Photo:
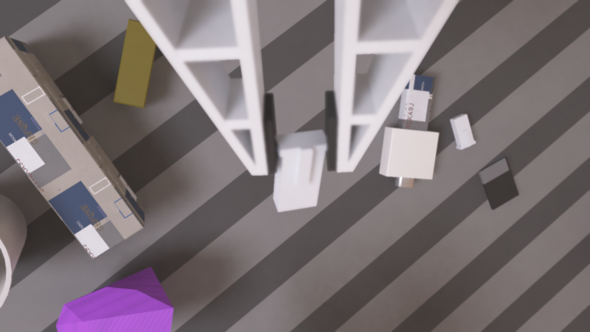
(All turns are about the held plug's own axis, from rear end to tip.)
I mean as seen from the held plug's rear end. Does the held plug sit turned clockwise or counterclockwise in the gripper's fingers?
Counterclockwise

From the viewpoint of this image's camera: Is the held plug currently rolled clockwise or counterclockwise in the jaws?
Counterclockwise

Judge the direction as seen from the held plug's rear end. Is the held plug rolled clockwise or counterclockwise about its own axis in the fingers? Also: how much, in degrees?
Counterclockwise, 15°

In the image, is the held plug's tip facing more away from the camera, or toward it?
Away

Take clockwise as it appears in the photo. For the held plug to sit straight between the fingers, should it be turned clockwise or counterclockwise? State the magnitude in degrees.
Clockwise, 15°
